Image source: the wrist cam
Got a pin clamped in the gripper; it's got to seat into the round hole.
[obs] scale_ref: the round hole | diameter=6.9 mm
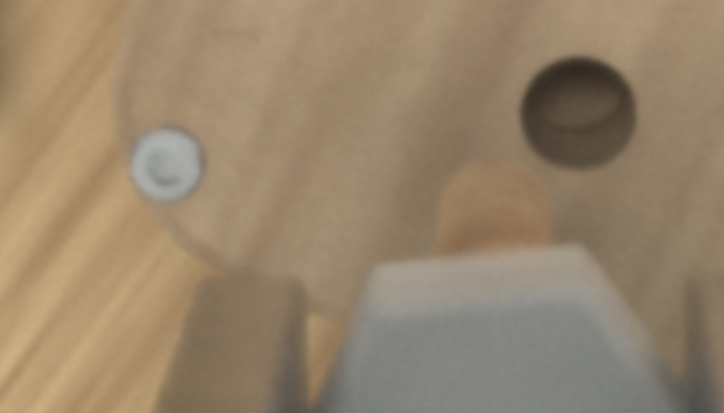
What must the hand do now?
Move the pin 4.9 mm to the right and 5.6 mm toward the top of the picture. Then guide it straight in.
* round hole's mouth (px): (578, 113)
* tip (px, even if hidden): (494, 209)
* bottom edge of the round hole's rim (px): (578, 171)
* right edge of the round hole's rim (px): (637, 113)
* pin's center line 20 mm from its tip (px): (495, 306)
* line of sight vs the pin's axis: 15°
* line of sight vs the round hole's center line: 13°
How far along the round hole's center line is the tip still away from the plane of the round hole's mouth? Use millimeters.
Can't tell exactly from nearly end-on: probably 0 to 3 mm. A look from the side would settle it.
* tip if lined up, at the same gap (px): (578, 114)
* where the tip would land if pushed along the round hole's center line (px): (494, 208)
